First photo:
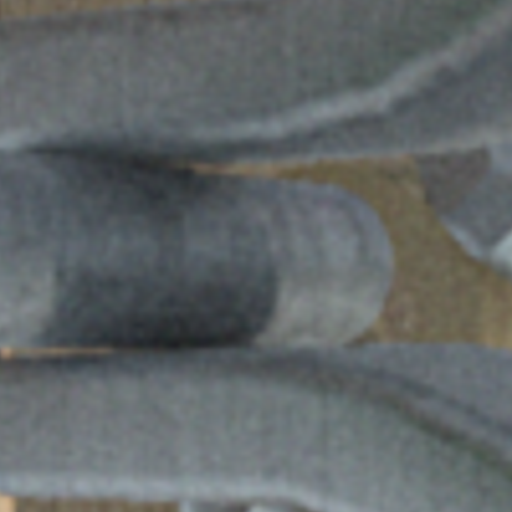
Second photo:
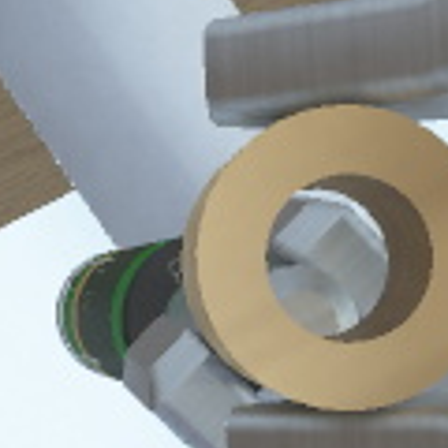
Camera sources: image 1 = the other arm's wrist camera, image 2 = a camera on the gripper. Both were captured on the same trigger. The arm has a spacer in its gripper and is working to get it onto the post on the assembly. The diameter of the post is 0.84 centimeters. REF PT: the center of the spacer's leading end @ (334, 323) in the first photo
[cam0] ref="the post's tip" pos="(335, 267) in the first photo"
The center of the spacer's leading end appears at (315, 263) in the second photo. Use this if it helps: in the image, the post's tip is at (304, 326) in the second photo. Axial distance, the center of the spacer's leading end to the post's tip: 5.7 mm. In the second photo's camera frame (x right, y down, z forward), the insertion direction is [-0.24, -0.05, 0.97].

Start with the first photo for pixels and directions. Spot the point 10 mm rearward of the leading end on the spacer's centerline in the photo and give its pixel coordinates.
(408, 315)
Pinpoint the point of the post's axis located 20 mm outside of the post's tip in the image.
(500, 276)
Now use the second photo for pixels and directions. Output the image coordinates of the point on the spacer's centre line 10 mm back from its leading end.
(334, 260)
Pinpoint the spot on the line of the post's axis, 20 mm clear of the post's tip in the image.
(369, 331)
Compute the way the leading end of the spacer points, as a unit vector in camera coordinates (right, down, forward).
[-0.16, -0.05, 0.98]
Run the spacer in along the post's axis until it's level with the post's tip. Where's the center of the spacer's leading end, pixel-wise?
(298, 264)
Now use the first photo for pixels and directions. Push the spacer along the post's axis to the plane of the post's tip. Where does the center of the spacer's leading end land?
(282, 322)
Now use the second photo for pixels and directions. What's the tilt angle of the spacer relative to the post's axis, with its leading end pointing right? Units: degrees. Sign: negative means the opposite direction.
4.6
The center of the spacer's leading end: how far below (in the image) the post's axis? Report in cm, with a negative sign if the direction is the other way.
-0.42
